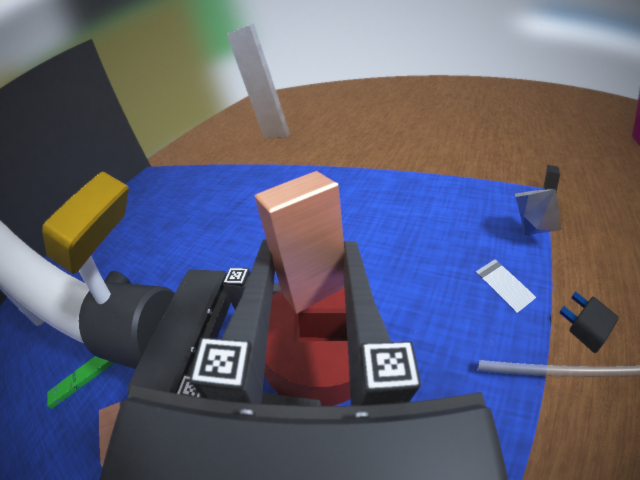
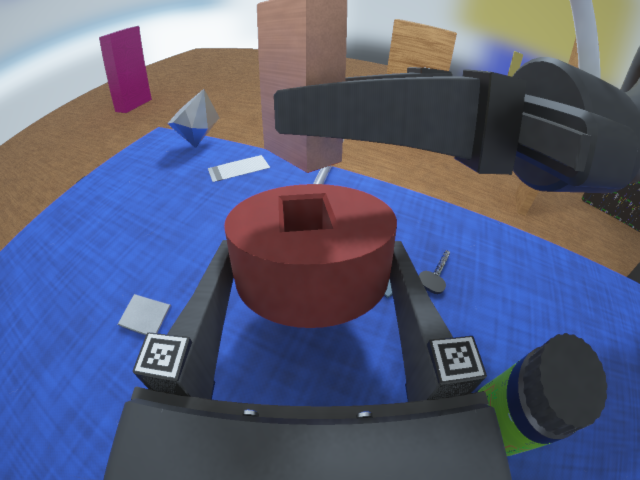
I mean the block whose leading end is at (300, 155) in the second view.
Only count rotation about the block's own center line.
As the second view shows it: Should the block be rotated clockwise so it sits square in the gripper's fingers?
Yes
